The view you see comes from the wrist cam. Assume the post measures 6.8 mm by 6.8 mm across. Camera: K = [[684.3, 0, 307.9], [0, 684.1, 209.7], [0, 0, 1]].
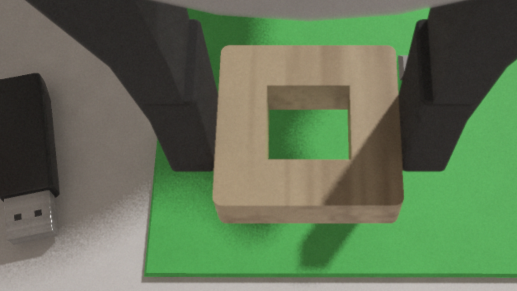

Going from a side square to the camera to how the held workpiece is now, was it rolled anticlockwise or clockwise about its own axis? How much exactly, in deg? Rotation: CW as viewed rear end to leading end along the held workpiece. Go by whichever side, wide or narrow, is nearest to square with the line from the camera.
0°
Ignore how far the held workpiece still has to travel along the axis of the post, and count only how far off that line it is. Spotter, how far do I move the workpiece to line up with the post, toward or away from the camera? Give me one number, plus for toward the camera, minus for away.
-27.6 mm
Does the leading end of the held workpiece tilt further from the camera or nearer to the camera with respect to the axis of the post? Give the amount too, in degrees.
0°
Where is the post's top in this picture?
(414,65)
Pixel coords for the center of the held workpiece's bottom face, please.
(308,144)
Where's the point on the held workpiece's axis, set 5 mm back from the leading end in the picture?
(308,132)
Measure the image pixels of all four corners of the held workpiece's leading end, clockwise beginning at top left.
(226,71), (390,71), (398,224), (218,224)
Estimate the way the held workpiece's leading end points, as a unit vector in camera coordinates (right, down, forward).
[0.00, 0.38, 0.92]
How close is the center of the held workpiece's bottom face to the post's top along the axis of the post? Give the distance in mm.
7.2 mm
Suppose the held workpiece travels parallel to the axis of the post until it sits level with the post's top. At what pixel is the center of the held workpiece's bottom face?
(308,159)
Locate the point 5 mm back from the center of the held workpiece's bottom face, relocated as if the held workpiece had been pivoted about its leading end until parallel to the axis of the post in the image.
(308,132)
